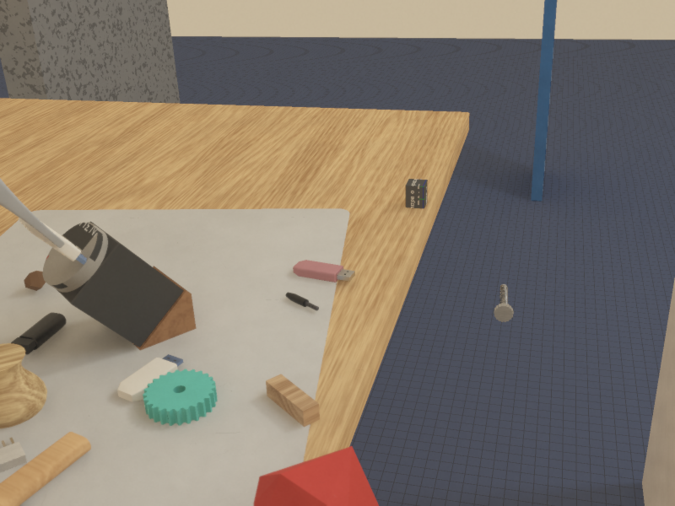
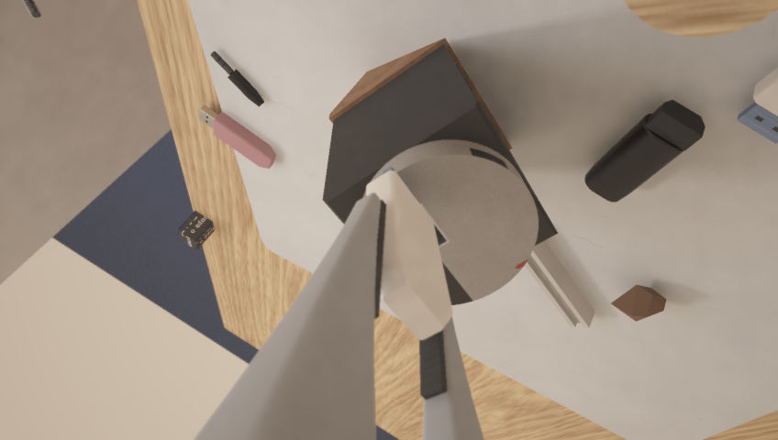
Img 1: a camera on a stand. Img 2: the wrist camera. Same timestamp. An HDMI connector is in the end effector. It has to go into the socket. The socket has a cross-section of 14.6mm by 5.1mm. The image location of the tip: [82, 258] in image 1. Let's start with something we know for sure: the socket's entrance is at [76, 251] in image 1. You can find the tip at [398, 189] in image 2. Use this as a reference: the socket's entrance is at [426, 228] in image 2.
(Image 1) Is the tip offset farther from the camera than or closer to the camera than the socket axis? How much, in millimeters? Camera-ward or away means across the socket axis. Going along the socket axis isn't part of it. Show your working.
Image 1: tip at [82, 258], socket at [76, 251]
Image 2: tip at [398, 189], socket at [426, 228]
Let g be the gap along the axis, d the offset away from image 1's camera, and s the offset downward in image 1
s ≈ 1.8 mm
In image 1 it looks -6.0 mm out along the axis: 0.88 g + 0.48 d = -6.0
In image 2 it looks -11.8 mm out along the axis: 0.54 g + 0.76 d - 0.37 s = -11.8
Solving: g = 1.9 mm, d = -16.0 mm
Final answer: closer, 16.0 mm
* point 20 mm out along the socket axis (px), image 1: [54, 236]
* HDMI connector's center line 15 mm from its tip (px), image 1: [65, 247]
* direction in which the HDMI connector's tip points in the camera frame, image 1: [0.53, 0.52, 0.67]
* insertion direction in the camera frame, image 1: [0.53, 0.52, 0.67]
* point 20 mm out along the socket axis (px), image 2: [434, 269]
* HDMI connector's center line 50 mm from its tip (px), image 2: [413, 311]
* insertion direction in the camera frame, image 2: [-0.04, -0.52, 0.86]
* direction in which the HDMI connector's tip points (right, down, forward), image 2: [-0.04, -0.52, 0.86]
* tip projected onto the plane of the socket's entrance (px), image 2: [398, 186]
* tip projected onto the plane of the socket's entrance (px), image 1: [84, 260]
